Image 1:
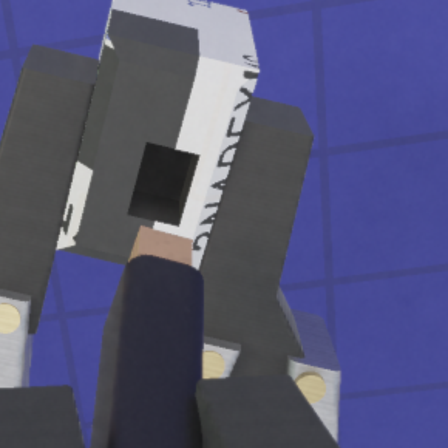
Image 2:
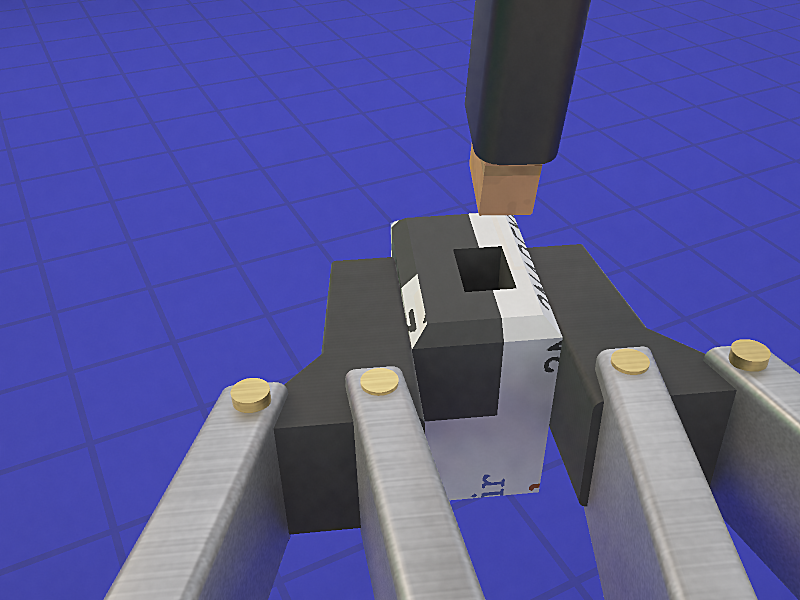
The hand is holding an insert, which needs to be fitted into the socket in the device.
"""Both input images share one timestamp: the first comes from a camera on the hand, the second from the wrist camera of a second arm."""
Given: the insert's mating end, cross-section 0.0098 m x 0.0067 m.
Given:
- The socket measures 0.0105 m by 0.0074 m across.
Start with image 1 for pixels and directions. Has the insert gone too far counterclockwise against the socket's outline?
No
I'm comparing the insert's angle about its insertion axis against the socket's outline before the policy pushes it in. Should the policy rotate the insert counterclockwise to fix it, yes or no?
Yes.
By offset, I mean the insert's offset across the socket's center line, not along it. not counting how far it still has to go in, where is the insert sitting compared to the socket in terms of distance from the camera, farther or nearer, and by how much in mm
farther, 4.4 mm
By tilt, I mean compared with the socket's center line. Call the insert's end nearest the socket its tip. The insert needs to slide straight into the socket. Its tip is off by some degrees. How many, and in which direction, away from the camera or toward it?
10 degrees, toward the camera.
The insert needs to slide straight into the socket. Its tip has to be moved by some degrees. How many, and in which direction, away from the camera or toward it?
10 degrees, away from the camera.
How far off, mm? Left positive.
0.7 mm
